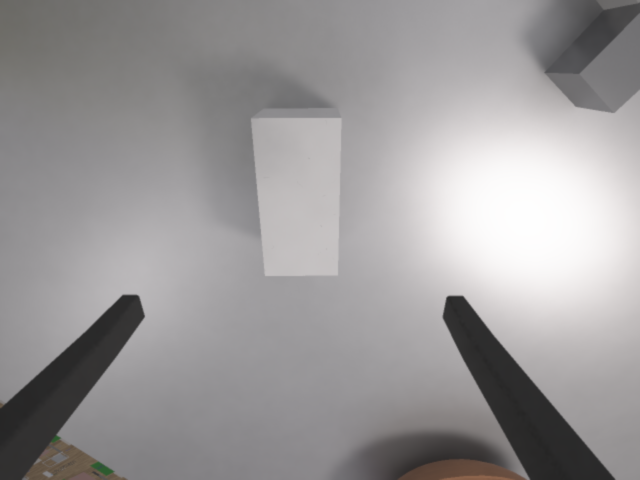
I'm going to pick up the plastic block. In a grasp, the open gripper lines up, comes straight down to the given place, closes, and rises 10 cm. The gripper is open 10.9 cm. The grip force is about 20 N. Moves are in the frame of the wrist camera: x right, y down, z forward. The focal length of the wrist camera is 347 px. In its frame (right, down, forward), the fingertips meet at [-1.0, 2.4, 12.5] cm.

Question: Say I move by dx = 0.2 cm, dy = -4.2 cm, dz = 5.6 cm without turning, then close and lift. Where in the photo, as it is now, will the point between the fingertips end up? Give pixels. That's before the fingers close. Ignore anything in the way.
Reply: [305, 205]

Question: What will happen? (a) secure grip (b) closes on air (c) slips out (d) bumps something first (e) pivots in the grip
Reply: b
